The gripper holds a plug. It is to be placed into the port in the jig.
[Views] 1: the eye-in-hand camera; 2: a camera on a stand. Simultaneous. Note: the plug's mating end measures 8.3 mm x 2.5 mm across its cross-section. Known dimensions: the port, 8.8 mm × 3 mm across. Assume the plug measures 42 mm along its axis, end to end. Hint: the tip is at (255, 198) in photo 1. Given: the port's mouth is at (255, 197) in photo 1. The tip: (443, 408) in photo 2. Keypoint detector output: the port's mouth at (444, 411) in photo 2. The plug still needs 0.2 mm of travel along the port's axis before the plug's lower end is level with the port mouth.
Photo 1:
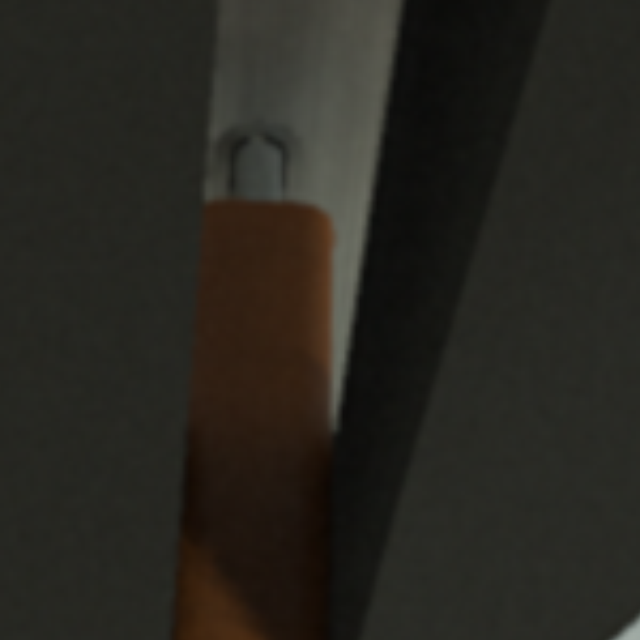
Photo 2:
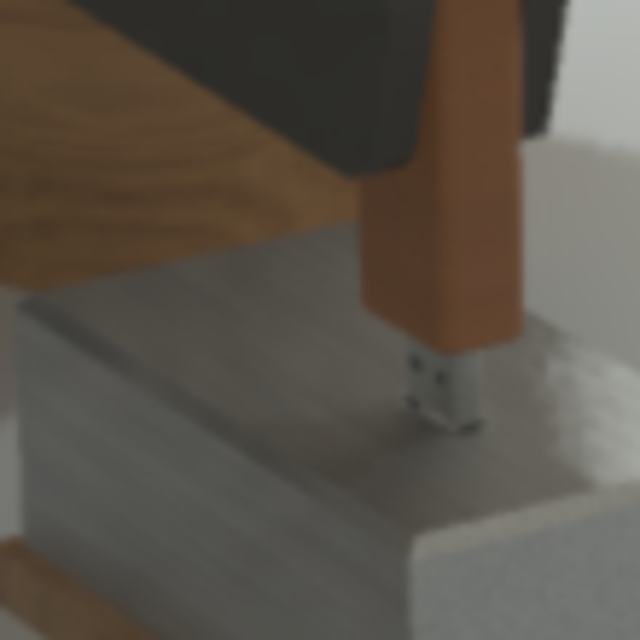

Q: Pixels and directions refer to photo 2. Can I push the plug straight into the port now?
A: Yes. It's lined up and straight, so push it straight in.
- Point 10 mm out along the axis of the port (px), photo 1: (252, 332)
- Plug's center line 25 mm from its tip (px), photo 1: (246, 553)
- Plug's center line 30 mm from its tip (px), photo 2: (436, 30)
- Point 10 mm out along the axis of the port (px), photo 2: (442, 286)
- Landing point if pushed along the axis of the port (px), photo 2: (443, 410)
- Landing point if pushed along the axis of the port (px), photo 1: (255, 196)
